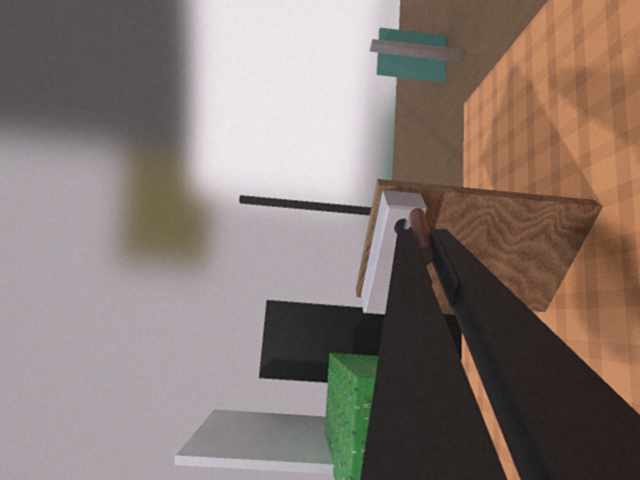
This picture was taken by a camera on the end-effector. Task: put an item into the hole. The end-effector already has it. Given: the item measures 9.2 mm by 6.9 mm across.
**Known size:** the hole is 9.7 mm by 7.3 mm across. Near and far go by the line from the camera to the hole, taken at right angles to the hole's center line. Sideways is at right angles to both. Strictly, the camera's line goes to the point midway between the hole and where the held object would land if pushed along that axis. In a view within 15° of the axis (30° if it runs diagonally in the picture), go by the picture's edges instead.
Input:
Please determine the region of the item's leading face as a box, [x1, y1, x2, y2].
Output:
[408, 207, 425, 226]
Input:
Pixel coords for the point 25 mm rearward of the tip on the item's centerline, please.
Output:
(422,250)
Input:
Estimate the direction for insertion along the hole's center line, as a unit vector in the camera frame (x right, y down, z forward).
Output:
[0.00, -0.55, 0.84]
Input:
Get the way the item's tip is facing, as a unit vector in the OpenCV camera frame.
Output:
[0.11, -0.55, 0.83]
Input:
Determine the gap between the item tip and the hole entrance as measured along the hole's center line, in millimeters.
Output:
21 mm
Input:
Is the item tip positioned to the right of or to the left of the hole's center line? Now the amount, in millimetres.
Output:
right, 8 mm
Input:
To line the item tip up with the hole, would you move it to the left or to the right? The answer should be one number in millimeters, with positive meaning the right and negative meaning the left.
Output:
-8
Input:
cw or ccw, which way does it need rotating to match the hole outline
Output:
cw
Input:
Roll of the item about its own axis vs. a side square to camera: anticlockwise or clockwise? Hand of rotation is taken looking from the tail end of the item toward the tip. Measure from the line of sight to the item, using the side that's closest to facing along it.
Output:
clockwise
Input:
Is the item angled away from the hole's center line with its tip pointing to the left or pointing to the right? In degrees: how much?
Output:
right, 6°
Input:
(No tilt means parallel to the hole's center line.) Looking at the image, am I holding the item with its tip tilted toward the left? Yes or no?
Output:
No
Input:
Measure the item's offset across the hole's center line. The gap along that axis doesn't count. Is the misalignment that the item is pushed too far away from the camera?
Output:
No
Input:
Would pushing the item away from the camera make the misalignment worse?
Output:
No
